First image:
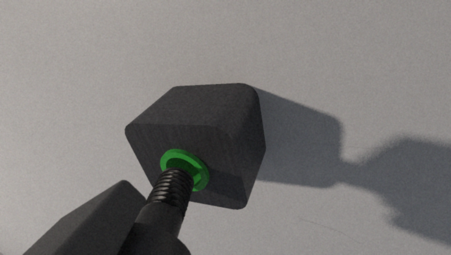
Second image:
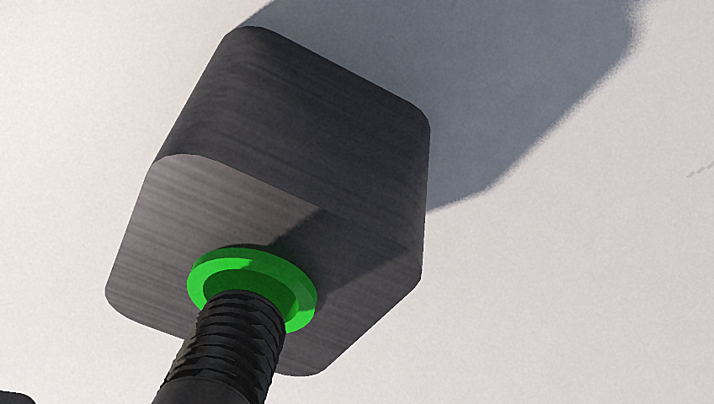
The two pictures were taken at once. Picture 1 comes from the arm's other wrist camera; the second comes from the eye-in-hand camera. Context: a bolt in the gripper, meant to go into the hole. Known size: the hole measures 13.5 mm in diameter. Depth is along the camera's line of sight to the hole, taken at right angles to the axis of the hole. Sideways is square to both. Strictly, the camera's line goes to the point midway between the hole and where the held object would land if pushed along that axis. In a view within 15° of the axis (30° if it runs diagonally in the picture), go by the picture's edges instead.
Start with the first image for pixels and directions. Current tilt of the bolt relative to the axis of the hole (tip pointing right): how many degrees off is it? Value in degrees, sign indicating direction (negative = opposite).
-8
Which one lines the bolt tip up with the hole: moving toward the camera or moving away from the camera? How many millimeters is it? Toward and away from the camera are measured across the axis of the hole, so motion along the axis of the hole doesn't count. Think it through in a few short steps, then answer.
The first image: tip at (177, 180), hole at (183, 172)
The second image: tip at (243, 323), hole at (250, 299)
Let g be the gap along the axis, d the offset away from the first image's camera, and s the offset to the right in the first image
s ≈ -0.1 mm
In the first image it looks 3.2 mm out along the axis: 0.83 g + 0.56 d = 3.2
In the second image it looks 0.1 mm across the axis (right is positive): 0.62 d + 0.79 s = 0.1
Solving: g = 3.7 mm, d = 0.3 mm
Final answer: toward, 0.3 mm
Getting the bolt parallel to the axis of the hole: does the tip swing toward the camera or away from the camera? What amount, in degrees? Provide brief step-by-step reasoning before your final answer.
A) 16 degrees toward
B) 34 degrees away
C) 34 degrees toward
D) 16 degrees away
If it were straight, the bolt would be seen about 58° from end-on
It's seen about 42° from end-on
Its rear end leans 58 - 42 = 16° toward the camera, so its tip points away from the camera
Final answer: A
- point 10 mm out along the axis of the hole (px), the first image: (167, 195)
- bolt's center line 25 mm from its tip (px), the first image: (148, 247)
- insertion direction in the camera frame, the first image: [0.36, -0.56, 0.75]
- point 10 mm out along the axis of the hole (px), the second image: (230, 364)
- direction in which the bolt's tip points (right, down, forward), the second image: [0.09, -0.44, 0.89]
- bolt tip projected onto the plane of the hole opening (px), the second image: (250, 300)
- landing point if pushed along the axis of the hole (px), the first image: (182, 172)
